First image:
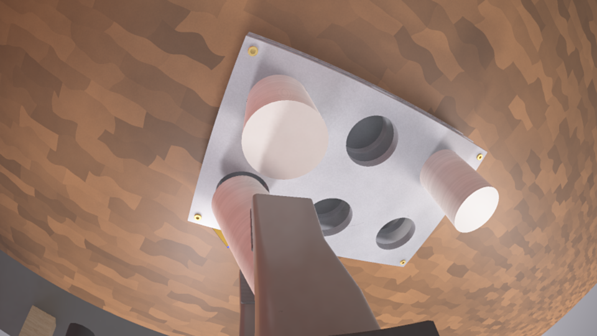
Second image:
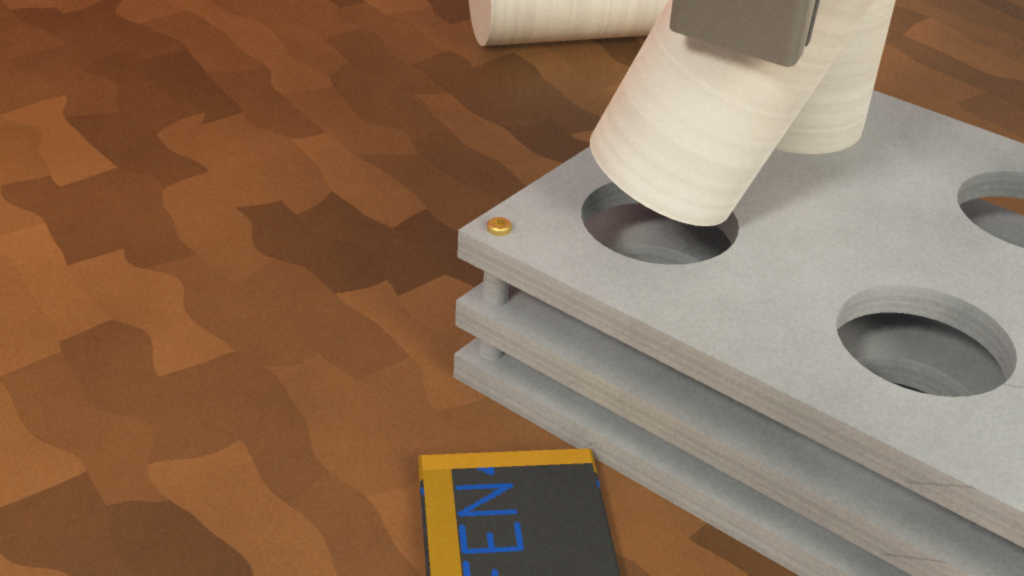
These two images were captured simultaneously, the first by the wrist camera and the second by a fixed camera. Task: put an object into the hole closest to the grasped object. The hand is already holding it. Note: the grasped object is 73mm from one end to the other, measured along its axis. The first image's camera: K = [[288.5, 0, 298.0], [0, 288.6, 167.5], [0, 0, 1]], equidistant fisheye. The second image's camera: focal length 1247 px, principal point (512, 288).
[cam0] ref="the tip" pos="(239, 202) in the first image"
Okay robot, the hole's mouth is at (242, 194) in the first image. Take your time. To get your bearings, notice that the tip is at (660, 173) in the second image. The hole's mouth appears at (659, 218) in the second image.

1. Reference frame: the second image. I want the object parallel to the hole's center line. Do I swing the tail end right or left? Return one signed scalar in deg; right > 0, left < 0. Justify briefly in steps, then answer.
Tip at (660, 173)
20 mm back along its center line: (713, 88)
If it were straight, that would be at (674, 79)
The difference has a component of 40.5 px right
At about 5.52 px/mm, that's 40.5 / 5.52 = 7.3 mm
Its tail end leans asin(7.3 / 20) = 21° that way, so its tip points left
Final answer: -21

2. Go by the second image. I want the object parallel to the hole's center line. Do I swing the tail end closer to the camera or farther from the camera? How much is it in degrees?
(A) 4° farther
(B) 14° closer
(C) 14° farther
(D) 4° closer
D

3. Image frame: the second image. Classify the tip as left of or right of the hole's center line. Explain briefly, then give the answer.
Tip at (660, 173), hole at (659, 218)
Gap along the axis ≈ 8.9 mm
Pushed straight in, it lands at (655, 212)
Its miss has a component of 5.5 px left
Scale that way ≈ 5.15 px/mm
Offset = 5.5 / 5.15 = 1.1 mm
Final answer: left

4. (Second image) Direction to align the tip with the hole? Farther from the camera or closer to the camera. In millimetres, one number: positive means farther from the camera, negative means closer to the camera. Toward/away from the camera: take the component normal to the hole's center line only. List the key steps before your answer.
The second image: tip at (660, 173), hole at (659, 218)
The first image: tip at (239, 202), hole at (242, 194)
Let g be the gap along the axis, d the offset away from the second image's camera, and s the offset to the right in the second image
s ≈ -1.1 mm
In the second image it looks 8.5 mm out along the axis: 0.84 g + 0.54 d = 8.5
In the first image it looks 3.9 mm out along the axis: 0.58 g - 0.79 d - 0.2 s = 3.9
Solving: g = 8.9 mm, d = 1.9 mm
Final answer: -1.9
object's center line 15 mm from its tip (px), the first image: (248, 215)
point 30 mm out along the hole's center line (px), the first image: (240, 231)
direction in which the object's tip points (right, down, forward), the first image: [-0.47, -0.36, 0.81]
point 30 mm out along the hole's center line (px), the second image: (680, 79)
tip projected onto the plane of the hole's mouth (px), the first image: (239, 192)
